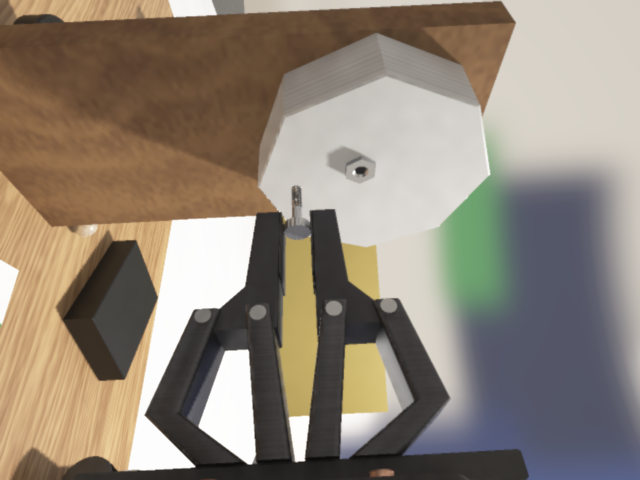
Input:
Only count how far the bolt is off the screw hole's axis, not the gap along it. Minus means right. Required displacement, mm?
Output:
-25.0 mm
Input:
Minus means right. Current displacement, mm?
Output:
25.0 mm
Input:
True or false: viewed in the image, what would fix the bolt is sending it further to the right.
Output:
True
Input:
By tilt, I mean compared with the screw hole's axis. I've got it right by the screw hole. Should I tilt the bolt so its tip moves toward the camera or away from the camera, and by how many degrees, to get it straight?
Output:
Tip away from the camera, 3°
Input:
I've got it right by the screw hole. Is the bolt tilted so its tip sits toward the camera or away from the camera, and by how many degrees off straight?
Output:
Tip toward the camera, 3°
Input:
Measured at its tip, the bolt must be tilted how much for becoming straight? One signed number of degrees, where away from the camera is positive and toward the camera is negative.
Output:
+3°
